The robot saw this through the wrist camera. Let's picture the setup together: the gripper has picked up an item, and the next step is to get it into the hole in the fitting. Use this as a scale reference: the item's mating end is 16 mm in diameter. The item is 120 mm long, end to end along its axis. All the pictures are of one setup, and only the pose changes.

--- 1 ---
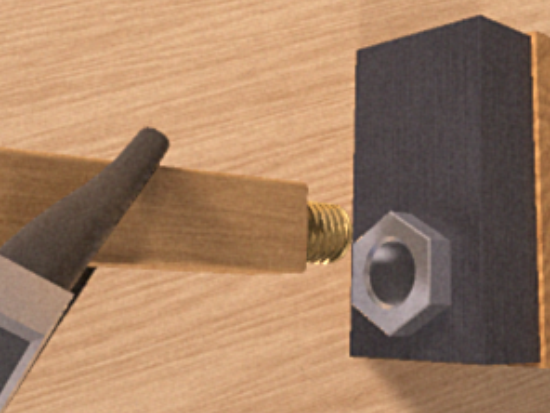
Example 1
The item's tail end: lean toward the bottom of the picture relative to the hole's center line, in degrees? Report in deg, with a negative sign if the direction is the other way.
1
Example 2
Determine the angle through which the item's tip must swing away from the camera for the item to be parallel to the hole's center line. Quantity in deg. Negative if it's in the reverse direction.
-2
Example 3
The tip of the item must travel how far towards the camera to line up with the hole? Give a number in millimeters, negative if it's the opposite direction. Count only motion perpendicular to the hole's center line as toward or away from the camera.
10.3
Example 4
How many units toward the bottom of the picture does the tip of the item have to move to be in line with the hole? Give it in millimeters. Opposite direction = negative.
8.8

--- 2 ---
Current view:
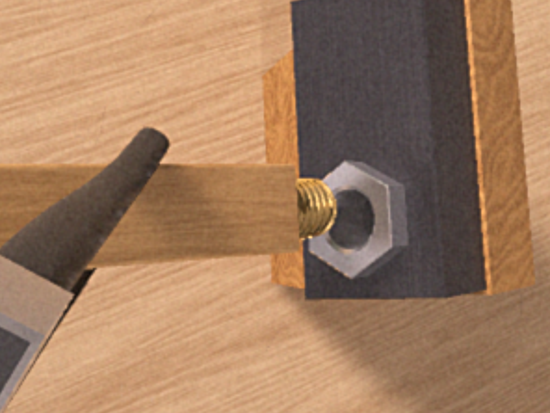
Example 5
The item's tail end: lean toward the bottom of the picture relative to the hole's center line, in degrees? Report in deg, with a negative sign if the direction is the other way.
1
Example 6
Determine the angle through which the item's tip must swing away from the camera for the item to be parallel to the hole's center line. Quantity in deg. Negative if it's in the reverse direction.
2
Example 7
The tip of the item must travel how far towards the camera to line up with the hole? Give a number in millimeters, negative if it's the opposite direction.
3.8
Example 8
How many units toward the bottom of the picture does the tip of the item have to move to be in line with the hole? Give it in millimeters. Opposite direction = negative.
3.3

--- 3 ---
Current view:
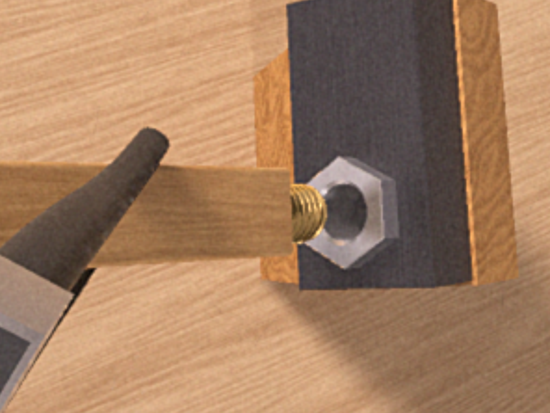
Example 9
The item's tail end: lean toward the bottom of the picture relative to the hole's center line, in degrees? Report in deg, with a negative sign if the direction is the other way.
0
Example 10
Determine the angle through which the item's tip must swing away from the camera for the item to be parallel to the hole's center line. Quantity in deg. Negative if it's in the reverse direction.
0
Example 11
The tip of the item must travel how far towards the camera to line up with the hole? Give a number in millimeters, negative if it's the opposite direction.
0.0
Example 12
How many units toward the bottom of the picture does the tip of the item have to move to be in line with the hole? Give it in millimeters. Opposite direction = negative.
0.0

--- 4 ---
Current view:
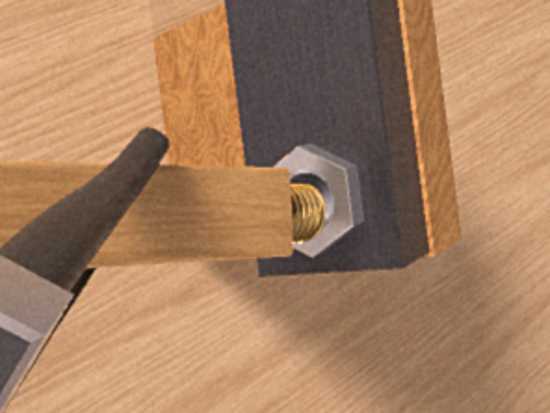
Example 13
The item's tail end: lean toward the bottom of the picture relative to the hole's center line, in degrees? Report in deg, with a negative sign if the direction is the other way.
-10
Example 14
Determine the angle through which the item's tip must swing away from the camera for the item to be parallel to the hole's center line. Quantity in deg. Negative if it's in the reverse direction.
8
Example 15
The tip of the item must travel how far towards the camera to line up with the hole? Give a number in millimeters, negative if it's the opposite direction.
-5.4
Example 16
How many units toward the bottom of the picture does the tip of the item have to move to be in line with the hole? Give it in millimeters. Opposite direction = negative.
-3.0

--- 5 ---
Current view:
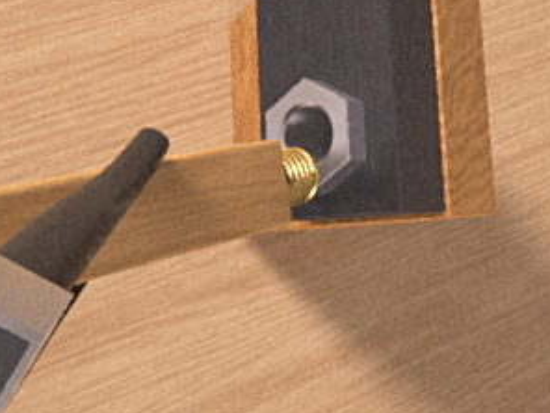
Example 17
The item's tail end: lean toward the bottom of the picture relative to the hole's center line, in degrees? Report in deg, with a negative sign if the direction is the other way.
9
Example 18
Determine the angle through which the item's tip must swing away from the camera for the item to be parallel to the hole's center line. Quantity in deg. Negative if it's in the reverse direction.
-4
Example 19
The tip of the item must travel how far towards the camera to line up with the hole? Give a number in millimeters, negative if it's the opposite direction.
1.3
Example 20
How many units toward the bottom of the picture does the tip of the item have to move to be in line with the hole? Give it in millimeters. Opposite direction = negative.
-11.1

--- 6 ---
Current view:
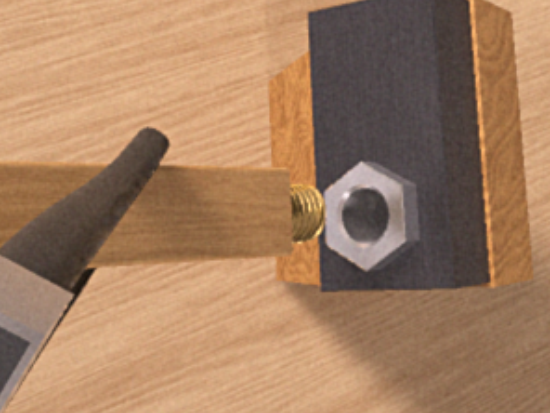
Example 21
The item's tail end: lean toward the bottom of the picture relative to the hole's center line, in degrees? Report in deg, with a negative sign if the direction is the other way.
0
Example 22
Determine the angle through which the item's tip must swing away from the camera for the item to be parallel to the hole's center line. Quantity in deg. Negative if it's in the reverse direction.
0
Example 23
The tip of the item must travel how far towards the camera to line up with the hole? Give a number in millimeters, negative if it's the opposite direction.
1.4
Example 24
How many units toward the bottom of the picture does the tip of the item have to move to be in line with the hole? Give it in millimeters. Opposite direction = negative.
1.1

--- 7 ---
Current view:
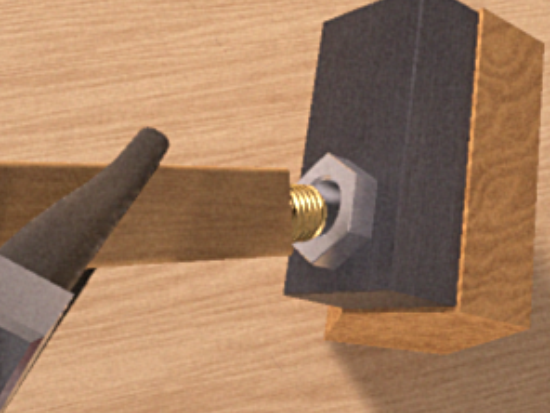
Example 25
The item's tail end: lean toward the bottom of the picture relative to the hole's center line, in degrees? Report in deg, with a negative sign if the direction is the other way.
10
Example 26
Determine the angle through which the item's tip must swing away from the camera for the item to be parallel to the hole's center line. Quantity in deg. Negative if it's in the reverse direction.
-19
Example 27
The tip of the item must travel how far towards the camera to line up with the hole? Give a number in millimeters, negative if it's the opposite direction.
-4.9
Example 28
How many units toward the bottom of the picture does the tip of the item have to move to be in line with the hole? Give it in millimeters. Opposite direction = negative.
-2.8

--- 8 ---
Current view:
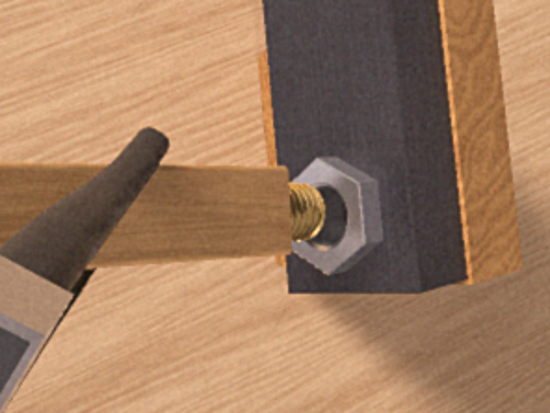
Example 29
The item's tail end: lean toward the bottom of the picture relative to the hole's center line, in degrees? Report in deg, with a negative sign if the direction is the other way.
-4
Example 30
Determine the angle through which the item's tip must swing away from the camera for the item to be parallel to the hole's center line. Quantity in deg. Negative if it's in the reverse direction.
-5
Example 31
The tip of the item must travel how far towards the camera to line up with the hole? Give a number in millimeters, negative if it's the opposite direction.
2.1
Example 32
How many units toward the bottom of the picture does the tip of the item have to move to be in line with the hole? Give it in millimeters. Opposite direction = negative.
1.9
